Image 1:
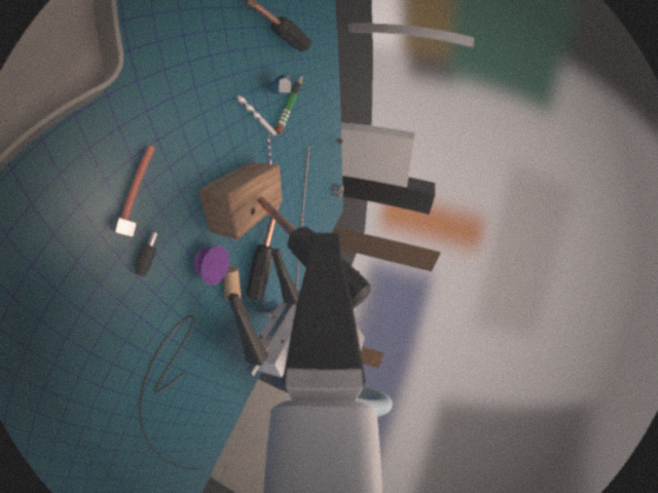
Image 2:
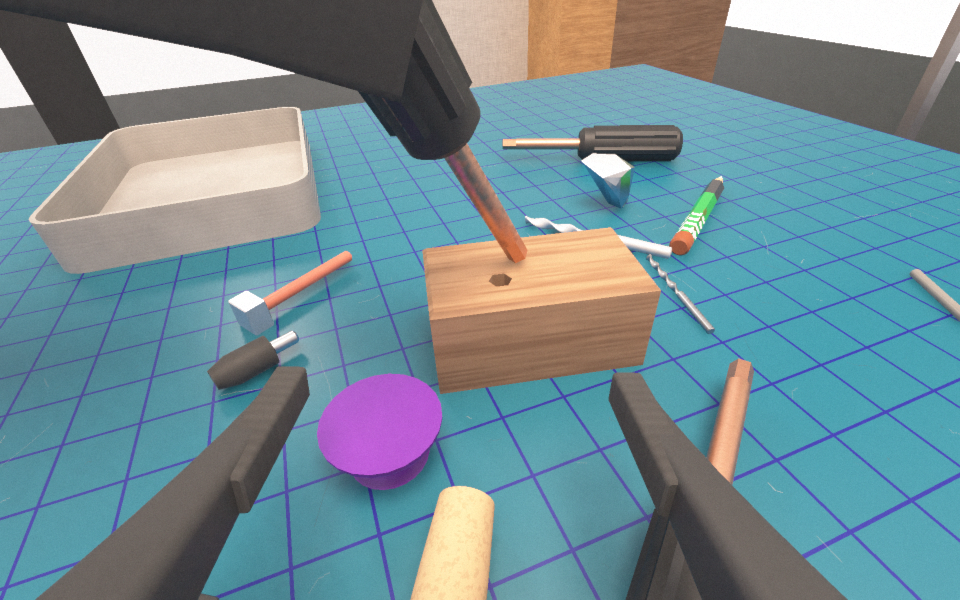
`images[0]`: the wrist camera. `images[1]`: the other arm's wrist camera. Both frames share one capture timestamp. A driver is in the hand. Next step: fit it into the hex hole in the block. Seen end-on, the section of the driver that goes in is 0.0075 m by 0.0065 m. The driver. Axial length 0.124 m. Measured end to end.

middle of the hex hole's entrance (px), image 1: (252, 211)
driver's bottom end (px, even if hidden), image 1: (260, 199)
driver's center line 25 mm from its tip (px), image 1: (275, 214)
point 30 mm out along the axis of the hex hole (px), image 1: (281, 217)
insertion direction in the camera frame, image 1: [-0.93, -0.23, 0.28]
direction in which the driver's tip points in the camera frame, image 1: [-0.67, -0.62, 0.41]
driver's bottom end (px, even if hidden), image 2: (518, 255)
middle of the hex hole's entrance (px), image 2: (500, 279)
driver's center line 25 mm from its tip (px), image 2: (491, 209)
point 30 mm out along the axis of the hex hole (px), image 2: (498, 200)
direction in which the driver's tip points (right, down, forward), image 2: [0.41, 0.51, 0.76]
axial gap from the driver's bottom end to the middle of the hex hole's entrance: 4 mm
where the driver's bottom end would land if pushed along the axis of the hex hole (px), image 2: (518, 263)
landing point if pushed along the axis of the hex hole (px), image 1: (257, 198)
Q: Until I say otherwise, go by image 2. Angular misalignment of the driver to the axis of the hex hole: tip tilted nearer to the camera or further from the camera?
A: further
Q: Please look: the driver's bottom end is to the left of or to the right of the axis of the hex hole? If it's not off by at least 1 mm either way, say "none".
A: right
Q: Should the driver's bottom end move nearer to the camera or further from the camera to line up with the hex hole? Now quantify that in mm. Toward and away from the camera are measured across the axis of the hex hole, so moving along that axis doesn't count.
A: 10 mm nearer
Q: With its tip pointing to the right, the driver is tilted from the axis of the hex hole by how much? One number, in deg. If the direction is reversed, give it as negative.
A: 21
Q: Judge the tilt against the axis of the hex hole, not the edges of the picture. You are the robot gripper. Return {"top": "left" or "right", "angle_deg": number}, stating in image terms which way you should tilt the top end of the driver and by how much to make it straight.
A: {"top": "right", "angle_deg": 21}
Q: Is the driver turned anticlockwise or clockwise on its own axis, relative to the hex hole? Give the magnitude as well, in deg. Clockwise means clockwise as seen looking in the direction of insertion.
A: 0°
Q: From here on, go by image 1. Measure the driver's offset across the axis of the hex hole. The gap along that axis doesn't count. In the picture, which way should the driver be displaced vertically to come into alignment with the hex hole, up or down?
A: Down
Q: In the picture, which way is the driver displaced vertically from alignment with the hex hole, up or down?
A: Up
